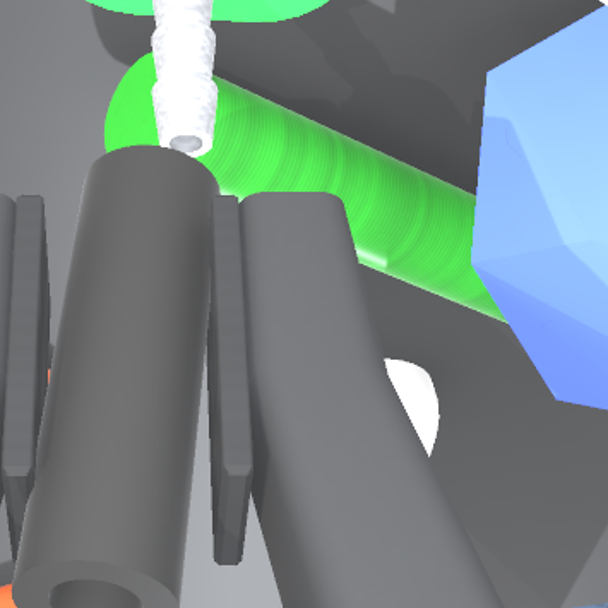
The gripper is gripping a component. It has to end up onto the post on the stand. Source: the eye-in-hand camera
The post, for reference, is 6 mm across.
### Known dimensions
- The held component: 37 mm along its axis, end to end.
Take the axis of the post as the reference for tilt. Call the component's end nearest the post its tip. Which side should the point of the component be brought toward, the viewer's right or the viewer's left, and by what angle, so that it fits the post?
The viewer's left, 6°
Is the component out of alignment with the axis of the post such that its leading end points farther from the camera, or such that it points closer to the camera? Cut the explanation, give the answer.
Farther
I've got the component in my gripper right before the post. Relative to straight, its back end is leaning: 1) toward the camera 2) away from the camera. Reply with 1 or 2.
1
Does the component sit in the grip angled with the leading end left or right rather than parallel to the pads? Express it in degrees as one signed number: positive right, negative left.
6
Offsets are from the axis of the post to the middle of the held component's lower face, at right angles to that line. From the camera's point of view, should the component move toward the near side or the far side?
Toward the far side.
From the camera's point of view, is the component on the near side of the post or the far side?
The near side.
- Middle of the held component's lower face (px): [152, 189]
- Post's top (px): [186, 143]
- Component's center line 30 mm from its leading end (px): [108, 509]
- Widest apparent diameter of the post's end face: 53 px
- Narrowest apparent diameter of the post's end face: 29 px
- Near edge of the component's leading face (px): [152, 142]
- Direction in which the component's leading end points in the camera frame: [0.10, -0.73, 0.68]
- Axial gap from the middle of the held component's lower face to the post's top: 9 mm
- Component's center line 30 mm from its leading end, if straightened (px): [155, 542]
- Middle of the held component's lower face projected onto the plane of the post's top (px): [151, 104]
